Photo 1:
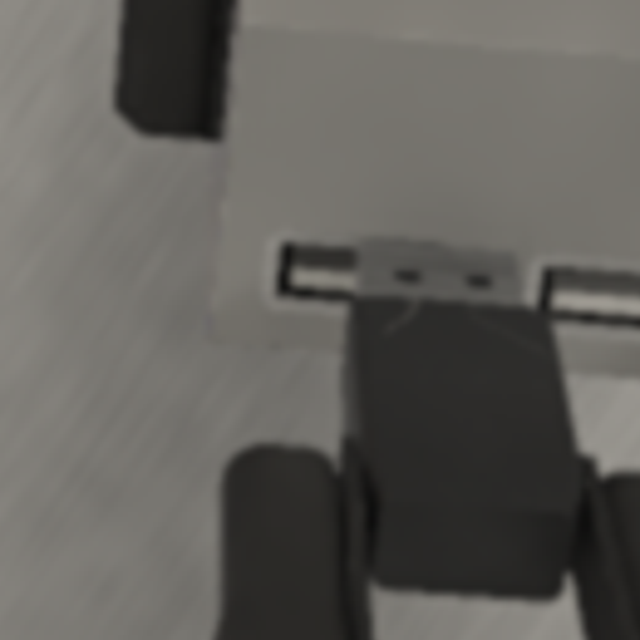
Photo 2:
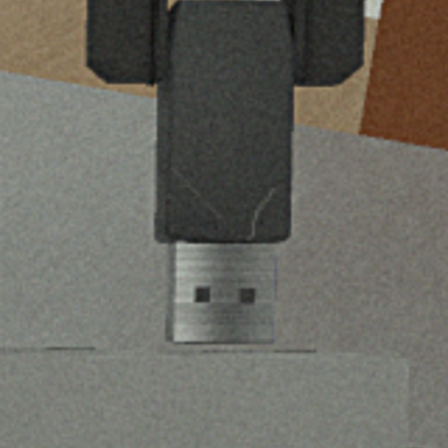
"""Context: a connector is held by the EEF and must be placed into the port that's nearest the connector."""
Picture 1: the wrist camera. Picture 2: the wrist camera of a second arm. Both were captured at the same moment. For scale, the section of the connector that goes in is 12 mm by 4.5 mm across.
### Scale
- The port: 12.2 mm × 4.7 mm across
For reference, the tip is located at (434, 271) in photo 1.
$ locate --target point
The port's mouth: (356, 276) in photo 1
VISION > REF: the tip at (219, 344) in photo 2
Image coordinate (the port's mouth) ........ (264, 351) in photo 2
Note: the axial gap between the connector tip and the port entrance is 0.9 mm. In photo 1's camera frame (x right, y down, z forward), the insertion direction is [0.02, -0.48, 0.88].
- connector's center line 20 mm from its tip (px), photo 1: (452, 401)
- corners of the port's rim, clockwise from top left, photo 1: (280, 240), (440, 254), (432, 310), (273, 296)
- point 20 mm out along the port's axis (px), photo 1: (369, 398)
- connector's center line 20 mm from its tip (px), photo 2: (222, 174)
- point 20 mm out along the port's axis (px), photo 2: (269, 182)
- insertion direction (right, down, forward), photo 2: [-0.01, 1.00, 0.07]
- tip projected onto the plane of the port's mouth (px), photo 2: (219, 351)
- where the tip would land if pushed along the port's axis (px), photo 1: (434, 266)
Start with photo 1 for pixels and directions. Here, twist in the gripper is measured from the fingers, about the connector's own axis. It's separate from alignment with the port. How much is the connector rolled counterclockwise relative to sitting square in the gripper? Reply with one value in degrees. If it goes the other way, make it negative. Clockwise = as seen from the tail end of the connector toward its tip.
0
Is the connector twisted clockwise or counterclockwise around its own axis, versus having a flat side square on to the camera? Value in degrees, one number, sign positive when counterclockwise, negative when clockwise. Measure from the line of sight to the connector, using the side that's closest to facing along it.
-14
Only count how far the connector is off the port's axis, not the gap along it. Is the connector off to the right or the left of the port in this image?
The right
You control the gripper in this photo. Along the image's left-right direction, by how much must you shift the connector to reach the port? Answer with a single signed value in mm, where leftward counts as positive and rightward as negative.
+5.9 mm
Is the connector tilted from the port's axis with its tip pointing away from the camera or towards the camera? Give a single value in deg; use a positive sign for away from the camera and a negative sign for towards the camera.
-2
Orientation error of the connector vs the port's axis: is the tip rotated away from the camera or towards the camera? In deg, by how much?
2° towards
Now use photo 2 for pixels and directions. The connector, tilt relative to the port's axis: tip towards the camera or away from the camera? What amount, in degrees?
2° towards
